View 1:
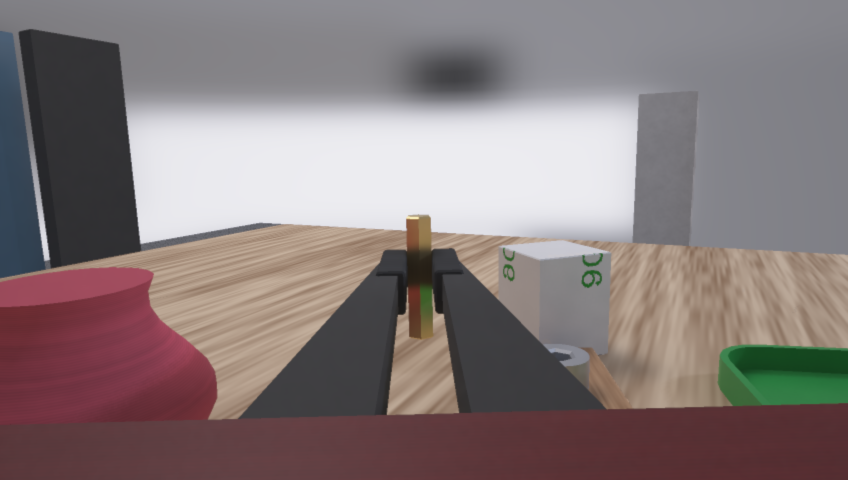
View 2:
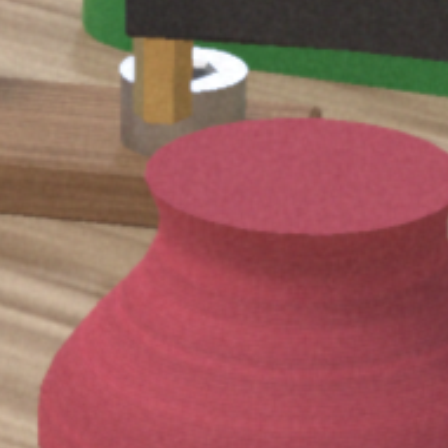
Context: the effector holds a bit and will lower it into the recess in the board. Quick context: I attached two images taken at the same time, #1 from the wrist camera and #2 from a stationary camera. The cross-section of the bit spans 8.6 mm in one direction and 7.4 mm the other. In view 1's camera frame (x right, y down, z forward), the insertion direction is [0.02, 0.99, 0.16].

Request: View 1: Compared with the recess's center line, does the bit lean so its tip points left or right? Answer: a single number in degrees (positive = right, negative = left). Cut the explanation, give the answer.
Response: 0
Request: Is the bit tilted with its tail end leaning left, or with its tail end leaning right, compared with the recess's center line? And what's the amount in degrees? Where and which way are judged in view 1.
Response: 0 deg
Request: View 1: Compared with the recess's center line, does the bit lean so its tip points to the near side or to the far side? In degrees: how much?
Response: 0 deg
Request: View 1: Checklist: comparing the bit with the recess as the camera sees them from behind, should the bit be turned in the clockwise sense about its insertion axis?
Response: Yes
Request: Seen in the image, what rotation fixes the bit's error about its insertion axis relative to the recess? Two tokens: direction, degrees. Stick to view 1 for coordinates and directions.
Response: clockwise 4
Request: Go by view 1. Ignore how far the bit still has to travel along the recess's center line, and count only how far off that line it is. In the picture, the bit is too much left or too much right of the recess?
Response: Too much left
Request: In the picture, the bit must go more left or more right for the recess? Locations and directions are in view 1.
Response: More right
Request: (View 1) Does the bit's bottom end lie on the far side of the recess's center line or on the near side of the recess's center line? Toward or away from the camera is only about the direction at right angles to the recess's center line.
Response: near side
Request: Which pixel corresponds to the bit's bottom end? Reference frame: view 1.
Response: [421, 335]
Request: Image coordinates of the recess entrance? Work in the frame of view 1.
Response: [558, 354]
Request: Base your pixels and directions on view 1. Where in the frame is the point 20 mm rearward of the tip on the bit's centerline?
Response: [419, 273]
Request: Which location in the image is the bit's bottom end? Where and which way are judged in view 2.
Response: [162, 116]
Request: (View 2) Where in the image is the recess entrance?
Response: [183, 69]
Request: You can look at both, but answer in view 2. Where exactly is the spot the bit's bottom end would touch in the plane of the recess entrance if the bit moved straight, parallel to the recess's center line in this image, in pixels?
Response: [161, 172]
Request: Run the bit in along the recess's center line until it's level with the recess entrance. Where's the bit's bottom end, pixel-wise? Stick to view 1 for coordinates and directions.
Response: [421, 362]
